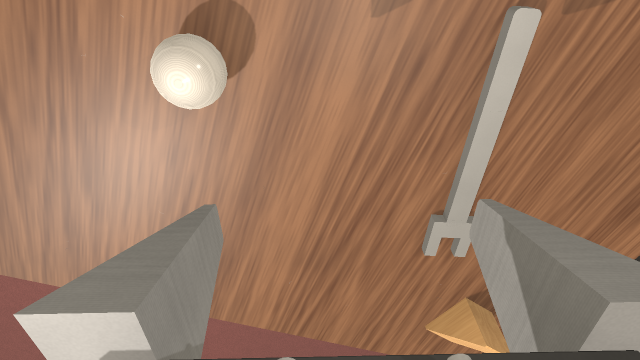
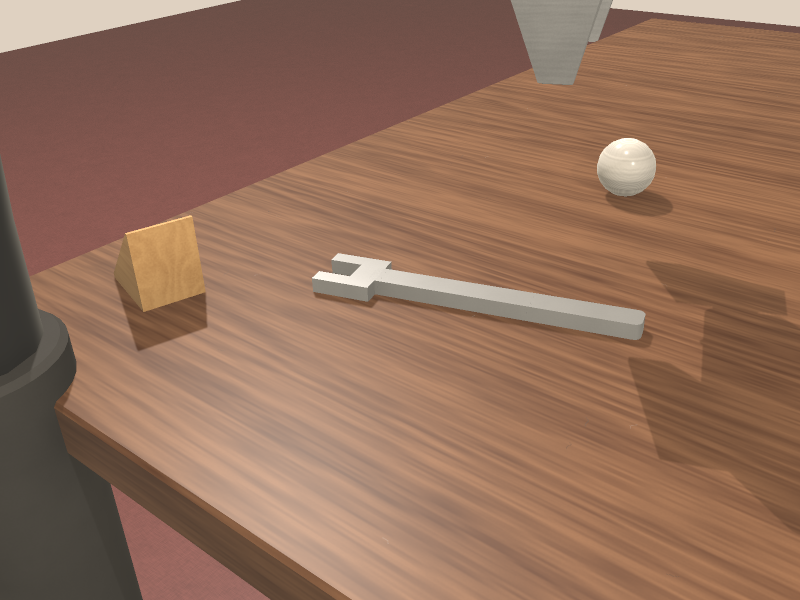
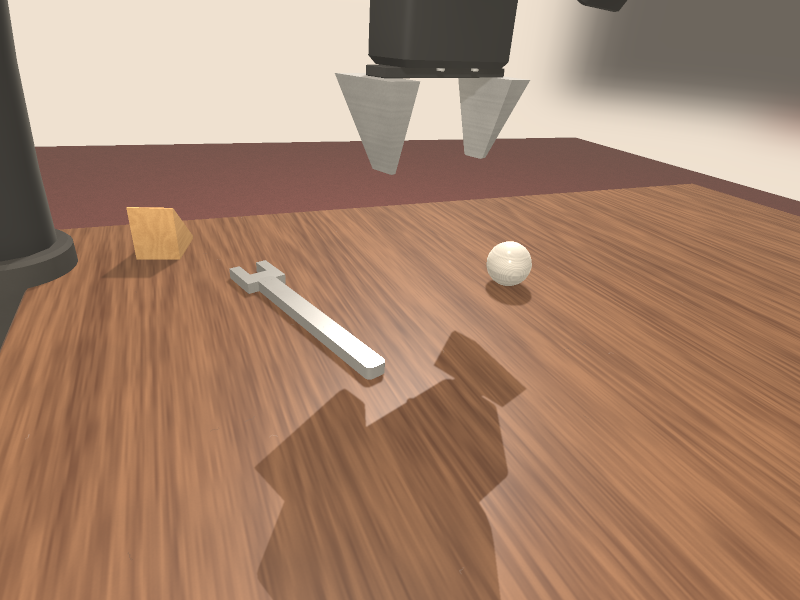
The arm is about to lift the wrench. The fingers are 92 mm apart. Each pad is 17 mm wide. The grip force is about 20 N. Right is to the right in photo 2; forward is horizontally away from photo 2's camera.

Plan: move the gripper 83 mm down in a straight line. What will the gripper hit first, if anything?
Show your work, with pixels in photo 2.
Path of the gripper's tip: [570, 60] to [561, 202]
Height above the table: 105 mm to 22 mm
Nothing is in the way.
Answer: Nothing
